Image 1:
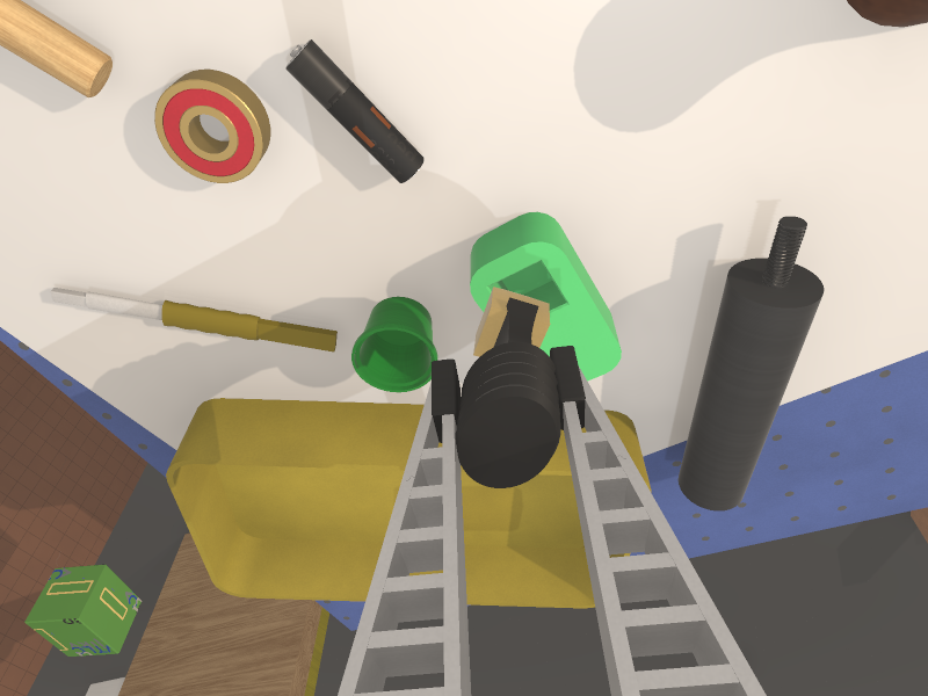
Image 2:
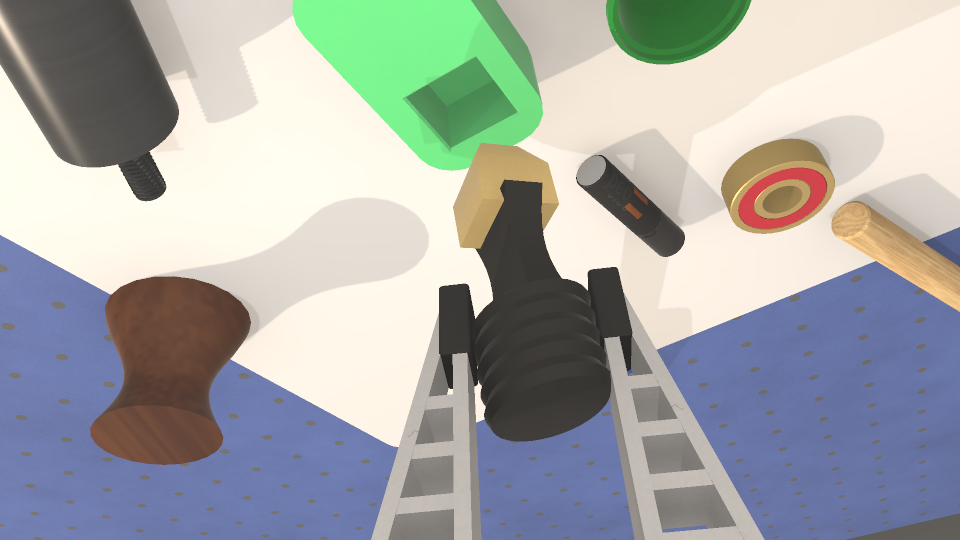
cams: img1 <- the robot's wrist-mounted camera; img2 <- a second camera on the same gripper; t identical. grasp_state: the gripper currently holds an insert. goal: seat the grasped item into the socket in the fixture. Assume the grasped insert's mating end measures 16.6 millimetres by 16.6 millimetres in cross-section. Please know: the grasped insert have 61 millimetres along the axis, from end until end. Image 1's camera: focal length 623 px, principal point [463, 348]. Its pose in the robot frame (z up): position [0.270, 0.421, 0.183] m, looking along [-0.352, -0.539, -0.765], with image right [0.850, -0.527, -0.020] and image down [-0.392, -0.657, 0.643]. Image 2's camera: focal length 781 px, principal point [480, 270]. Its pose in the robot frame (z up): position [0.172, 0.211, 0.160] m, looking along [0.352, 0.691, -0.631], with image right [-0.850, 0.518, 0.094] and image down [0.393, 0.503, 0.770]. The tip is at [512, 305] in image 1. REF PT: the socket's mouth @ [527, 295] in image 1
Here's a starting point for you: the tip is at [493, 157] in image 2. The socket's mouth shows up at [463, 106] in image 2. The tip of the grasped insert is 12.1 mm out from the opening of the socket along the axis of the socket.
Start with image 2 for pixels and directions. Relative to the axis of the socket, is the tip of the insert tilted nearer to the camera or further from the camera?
nearer

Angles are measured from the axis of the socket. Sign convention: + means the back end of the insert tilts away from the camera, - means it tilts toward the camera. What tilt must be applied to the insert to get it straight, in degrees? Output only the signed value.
-6

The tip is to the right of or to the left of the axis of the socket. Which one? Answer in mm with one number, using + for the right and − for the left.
5

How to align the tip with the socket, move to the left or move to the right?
left

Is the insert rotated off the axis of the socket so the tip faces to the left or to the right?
left

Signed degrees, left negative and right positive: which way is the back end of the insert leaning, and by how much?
+3°

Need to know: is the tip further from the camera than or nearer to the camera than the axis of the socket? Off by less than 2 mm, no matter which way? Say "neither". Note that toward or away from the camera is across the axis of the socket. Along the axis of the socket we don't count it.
further

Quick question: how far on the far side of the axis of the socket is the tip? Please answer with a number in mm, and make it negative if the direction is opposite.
6

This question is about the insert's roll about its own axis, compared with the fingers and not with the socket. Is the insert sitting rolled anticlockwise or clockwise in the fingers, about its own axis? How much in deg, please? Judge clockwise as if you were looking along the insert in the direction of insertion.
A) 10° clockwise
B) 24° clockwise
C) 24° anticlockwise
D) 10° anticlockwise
B

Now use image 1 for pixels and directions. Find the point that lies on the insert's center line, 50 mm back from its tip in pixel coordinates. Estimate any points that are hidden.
[507, 412]

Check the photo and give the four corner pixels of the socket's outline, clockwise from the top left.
[488, 287], [540, 261], [566, 303], [516, 327]

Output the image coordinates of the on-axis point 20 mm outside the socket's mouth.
[531, 334]

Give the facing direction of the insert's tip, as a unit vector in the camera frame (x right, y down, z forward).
[0.08, -0.56, 0.83]

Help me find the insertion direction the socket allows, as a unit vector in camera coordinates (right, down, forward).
[0.02, -0.64, 0.77]

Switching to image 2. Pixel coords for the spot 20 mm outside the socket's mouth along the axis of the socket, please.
[470, 166]

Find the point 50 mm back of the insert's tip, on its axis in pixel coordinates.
[537, 355]

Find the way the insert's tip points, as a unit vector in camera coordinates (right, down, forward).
[-0.16, -0.83, 0.54]

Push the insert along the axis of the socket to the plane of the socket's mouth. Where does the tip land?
[487, 122]

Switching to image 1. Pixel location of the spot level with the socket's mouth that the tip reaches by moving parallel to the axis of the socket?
[510, 282]
